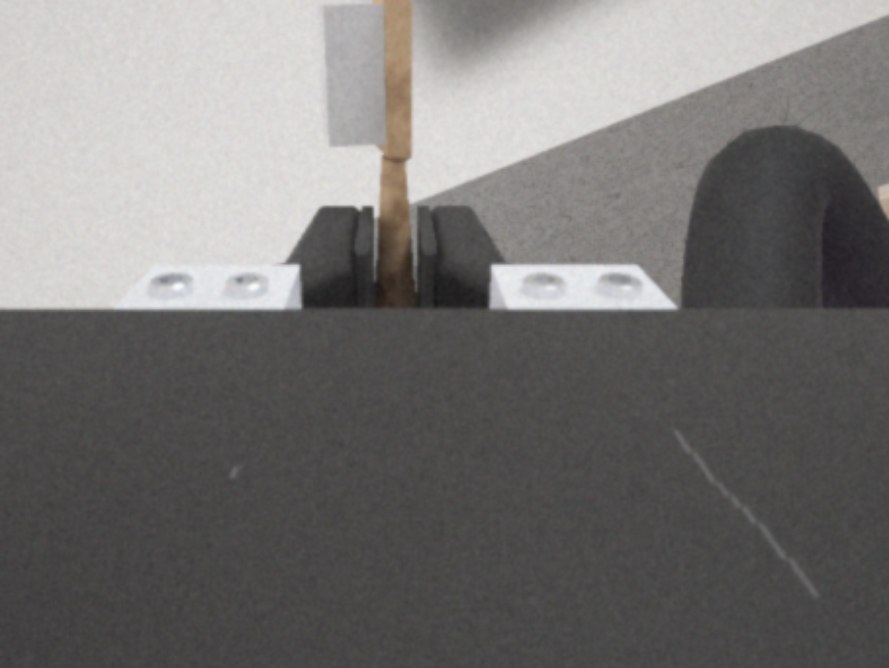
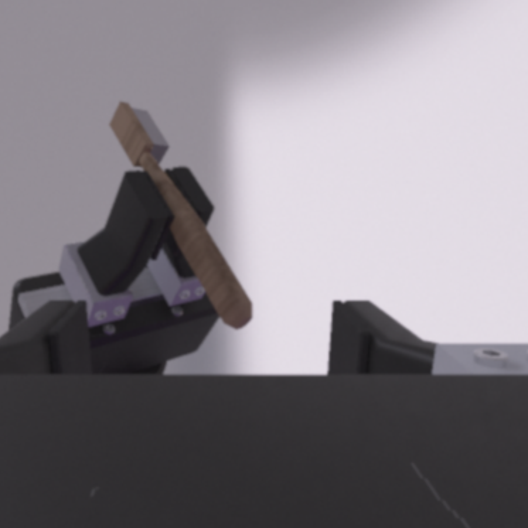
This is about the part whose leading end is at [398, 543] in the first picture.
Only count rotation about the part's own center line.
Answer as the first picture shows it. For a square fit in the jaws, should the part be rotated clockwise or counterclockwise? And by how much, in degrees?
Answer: clockwise, 11.5°
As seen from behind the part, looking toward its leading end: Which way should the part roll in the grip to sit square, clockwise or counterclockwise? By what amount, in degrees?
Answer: clockwise, 11.5°
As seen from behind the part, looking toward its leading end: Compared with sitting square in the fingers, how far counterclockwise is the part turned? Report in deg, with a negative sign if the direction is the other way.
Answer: 11.5
